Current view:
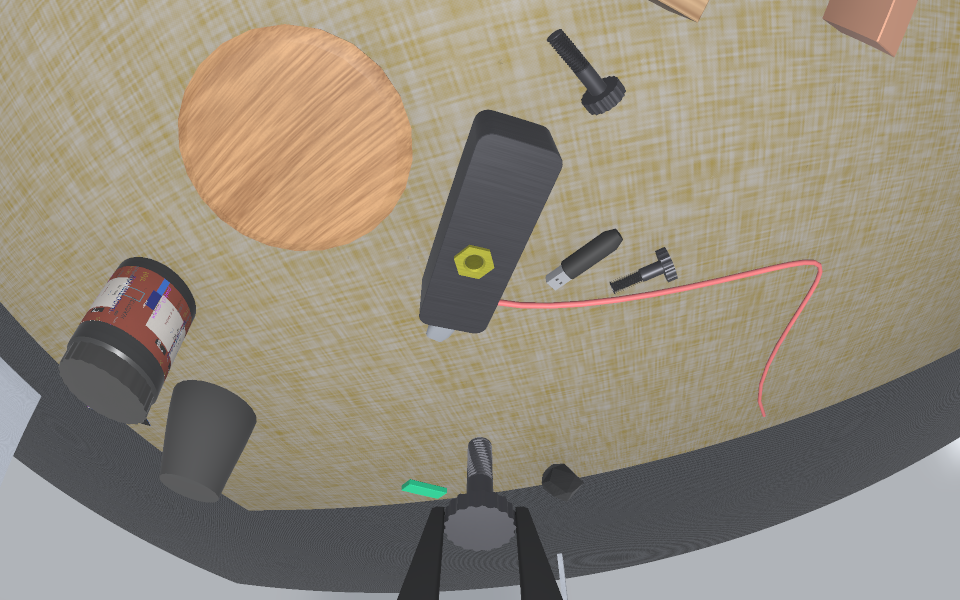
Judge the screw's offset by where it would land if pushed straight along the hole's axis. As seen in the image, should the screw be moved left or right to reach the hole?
Right
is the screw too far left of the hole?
yes
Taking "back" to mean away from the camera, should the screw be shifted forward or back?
forward
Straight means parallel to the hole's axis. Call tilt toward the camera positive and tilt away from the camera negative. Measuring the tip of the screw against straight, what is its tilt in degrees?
-23°
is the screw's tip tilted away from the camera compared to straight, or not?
yes
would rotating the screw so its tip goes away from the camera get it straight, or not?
no
